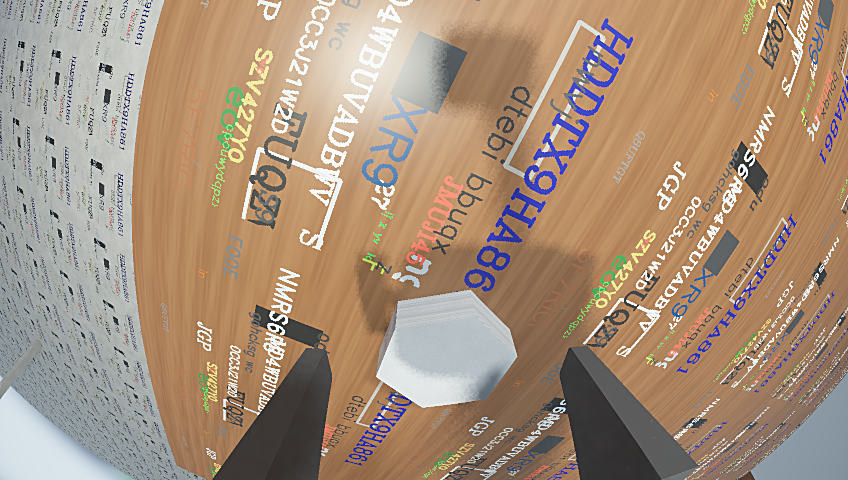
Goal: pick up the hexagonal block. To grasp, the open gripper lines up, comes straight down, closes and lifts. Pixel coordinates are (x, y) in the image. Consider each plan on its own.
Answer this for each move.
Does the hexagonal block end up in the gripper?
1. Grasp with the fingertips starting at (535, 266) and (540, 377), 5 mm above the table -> No
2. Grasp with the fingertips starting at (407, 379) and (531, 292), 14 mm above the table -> No
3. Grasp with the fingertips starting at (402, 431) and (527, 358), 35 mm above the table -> No
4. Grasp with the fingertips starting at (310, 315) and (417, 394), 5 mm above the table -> No
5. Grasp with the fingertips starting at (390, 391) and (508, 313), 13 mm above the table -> Yes
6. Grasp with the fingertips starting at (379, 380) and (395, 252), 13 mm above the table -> No
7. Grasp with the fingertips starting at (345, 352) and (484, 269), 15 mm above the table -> No
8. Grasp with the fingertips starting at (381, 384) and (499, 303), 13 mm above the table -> Yes
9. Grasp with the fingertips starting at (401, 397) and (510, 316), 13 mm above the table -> Yes
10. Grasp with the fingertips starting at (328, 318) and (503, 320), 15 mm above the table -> No
